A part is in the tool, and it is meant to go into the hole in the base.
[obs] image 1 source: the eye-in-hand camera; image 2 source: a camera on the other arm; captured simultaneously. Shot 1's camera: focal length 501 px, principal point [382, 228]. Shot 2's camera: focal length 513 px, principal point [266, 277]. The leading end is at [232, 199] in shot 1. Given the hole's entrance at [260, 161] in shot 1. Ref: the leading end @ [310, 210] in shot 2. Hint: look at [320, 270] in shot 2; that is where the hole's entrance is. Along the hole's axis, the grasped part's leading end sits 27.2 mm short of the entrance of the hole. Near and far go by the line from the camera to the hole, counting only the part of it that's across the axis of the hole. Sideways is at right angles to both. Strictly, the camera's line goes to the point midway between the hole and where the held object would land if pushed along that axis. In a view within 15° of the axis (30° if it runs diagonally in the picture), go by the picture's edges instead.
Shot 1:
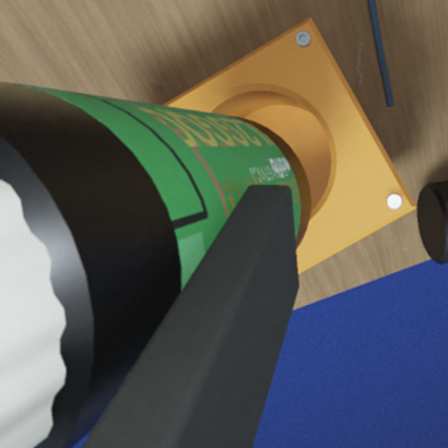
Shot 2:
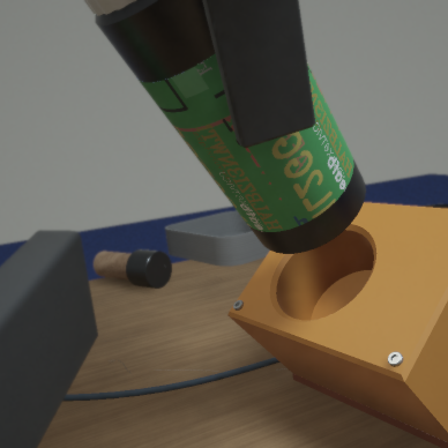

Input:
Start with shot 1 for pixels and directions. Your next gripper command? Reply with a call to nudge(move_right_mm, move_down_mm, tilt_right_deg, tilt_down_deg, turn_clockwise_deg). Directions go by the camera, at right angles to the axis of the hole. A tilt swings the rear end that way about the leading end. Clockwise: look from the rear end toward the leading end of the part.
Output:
nudge(0.8, -11.7, 3, -4, 0)
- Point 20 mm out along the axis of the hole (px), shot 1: [242, 158]
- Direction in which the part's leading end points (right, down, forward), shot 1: [0.08, -0.17, 0.98]
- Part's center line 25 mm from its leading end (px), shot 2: [281, 162]
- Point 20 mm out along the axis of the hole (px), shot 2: [295, 240]
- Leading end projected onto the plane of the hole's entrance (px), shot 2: [343, 253]
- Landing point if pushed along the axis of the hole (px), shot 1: [258, 197]
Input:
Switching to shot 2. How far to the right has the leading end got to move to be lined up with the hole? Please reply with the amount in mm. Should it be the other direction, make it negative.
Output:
-11.7
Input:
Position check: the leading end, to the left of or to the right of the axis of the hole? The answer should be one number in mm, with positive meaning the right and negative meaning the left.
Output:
+11.7
